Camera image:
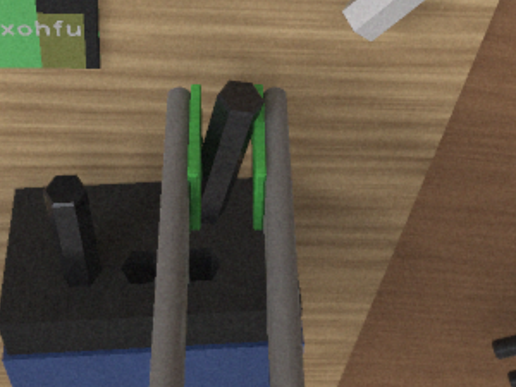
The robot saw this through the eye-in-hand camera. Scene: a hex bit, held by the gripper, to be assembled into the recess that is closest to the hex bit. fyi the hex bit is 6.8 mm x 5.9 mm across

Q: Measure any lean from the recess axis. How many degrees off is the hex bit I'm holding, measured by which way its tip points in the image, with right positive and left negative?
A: -10°
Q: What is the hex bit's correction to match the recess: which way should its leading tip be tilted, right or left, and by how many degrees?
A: Right, 10 degrees
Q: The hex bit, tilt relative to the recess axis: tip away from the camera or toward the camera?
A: Away
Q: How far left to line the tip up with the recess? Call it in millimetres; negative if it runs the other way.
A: 1.0
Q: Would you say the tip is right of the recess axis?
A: Yes
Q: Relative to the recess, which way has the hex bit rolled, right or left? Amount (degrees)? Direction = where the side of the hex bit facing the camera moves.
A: Left, 3°
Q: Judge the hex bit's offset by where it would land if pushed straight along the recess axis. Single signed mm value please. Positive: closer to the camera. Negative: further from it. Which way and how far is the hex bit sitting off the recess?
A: -2.8
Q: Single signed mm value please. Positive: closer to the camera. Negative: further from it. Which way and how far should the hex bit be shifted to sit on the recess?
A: 2.8
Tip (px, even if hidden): (204, 208)
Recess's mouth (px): (201, 264)
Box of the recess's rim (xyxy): [181, 247, 220, 280]
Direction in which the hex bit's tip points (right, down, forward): [-0.18, 0.66, 0.73]
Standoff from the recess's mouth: 12.9 mm
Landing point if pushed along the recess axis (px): (206, 249)
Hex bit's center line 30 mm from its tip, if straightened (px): (201, 91)
